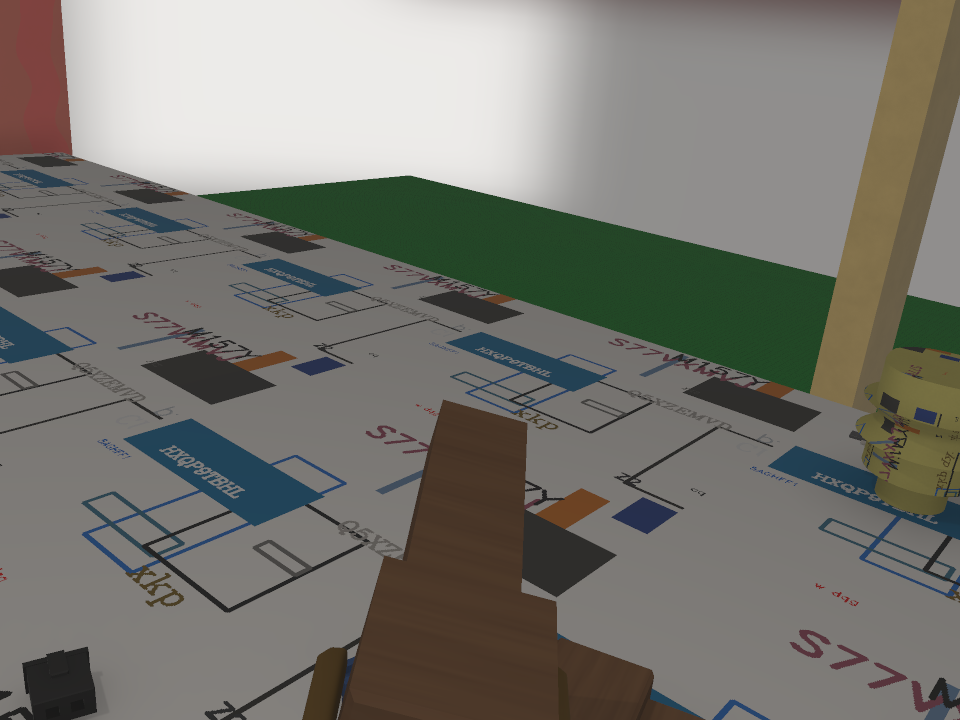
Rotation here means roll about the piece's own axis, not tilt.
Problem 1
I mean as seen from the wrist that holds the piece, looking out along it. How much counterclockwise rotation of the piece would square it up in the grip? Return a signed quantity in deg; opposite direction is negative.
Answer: 11
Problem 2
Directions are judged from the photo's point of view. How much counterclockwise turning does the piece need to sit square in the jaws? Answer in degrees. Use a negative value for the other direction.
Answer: 11
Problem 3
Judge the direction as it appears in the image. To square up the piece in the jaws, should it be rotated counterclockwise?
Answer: Yes
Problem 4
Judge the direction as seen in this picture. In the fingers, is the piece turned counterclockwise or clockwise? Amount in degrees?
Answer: 11° clockwise
